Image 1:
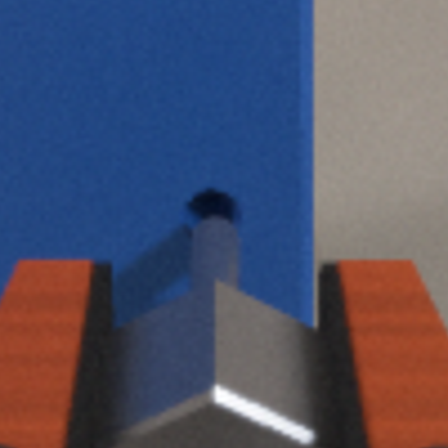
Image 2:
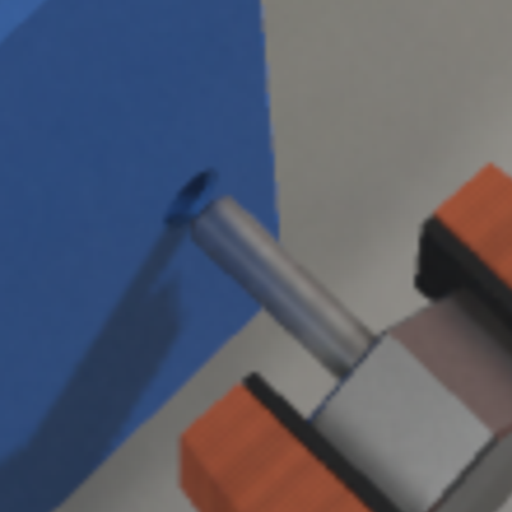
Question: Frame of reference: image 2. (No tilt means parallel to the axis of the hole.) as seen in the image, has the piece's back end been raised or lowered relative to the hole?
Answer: it's been lowered.
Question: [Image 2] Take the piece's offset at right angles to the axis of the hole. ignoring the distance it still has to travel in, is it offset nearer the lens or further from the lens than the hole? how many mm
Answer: further from the lens, 1.1 mm
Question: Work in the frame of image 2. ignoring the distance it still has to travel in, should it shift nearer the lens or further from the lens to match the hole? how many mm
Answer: nearer the lens, 1.1 mm
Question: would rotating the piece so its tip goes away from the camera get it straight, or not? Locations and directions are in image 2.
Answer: yes
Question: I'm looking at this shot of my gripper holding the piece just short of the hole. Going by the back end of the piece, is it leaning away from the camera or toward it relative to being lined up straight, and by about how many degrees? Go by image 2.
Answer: Away from the camera, 2°
